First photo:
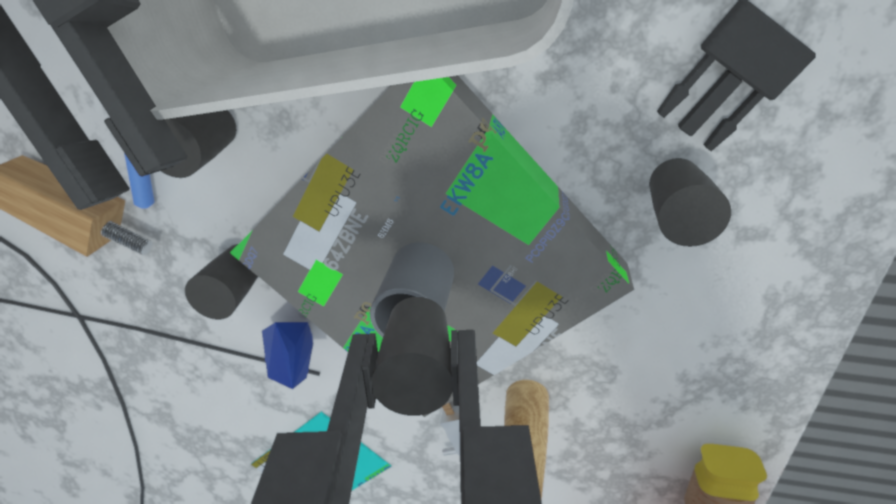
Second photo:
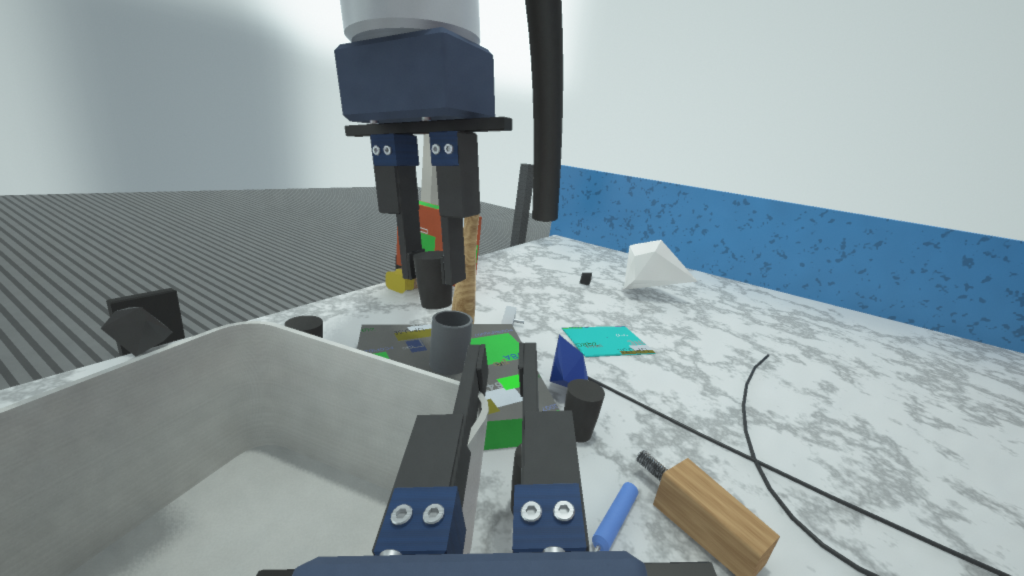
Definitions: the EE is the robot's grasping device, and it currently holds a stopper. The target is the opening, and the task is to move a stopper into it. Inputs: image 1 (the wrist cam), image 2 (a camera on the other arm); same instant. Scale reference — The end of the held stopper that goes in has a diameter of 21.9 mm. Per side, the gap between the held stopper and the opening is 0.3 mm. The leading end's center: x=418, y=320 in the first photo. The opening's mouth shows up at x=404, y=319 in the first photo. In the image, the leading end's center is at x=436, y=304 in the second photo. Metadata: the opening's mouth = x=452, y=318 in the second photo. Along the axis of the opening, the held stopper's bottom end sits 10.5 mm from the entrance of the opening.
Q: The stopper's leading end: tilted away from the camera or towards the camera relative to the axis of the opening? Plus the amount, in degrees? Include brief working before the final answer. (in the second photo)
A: If it were straight, the stopper would be seen about 66° from end-on
It's seen about 70° from end-on
Its rear end leans 70 - 66 = 4° away from the camera, so its leading end points towards the camera
So: 4° towards
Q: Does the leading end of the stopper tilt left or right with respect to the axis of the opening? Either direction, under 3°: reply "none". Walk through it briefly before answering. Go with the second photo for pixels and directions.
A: Leading end at x=436, y=304
30 mm back along its center line: x=433, y=257
If it were straight, that would be at x=439, y=258
The difference has a component of 6.8 px left
At about 1.69 px/mm, that's 6.8 / 1.69 = 4.0 mm
Its rear end leans asin(4.0 / 30) = 8° that way, so its leading end points right
So: Right
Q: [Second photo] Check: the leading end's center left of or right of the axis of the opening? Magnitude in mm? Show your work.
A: Leading end at x=436, y=304, opening at x=452, y=318
Gap along the axis ≈ 10.5 mm
Pushed straight in, it lands at x=435, y=319
Its miss has a component of 16.7 px left
Scale that way ≈ 1.58 px/mm
Offset = 16.7 / 1.58 = 10.6 mm
So: 10.6 mm left
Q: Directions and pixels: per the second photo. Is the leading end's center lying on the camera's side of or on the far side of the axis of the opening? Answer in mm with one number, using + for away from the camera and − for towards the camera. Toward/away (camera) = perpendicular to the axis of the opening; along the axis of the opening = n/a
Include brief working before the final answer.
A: The second photo: leading end at x=436, y=304, opening at x=452, y=318
The first photo: leading end at x=418, y=320, opening at x=404, y=319
Let g be the gap along the axis, d the offset away from the second photo's camera, and s the offset to the right in the second photo
s ≈ -10.6 mm
In the second photo it looks 8.4 mm out along the axis: 0.9 g + 0.43 d + 0.01 s = 8.4
In the first photo it looks 4.4 mm across the axis (right is positive): 0.82 d - 0.57 s = 4.4
Solving: g = 10.4 mm, d = -2.0 mm
So: -2.0
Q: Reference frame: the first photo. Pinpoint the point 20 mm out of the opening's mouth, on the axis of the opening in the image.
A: x=391, y=355
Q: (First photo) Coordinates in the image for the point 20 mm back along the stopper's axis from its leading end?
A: x=414, y=358
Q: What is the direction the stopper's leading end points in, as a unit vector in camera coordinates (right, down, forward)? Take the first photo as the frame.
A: [0.01, -0.47, 0.88]
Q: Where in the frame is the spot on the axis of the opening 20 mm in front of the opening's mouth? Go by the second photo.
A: x=454, y=290
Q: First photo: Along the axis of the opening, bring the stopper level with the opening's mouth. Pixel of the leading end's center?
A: x=424, y=303
